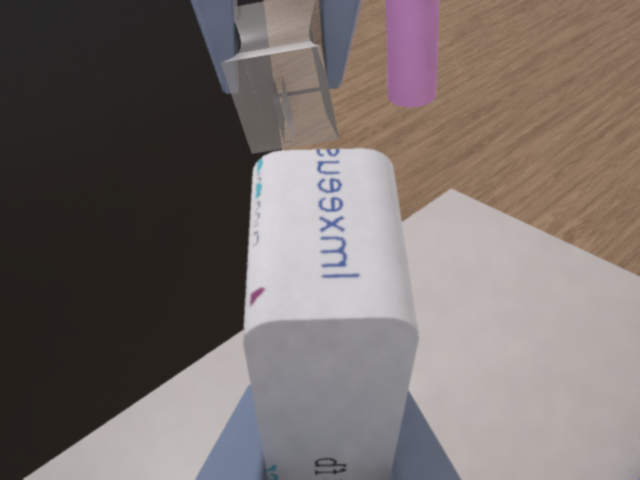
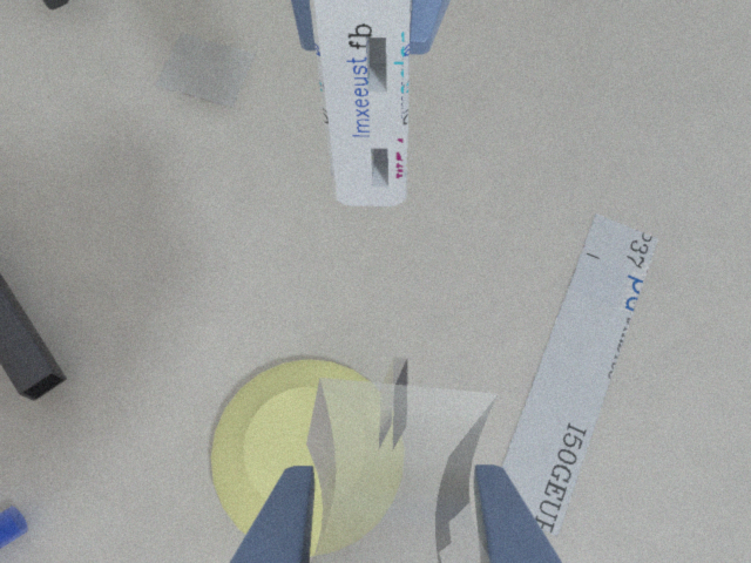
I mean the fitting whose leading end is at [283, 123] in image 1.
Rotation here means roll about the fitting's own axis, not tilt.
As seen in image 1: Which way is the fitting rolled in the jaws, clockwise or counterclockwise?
Counterclockwise

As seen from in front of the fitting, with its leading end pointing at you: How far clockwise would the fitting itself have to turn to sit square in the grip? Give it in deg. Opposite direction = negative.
+9.6
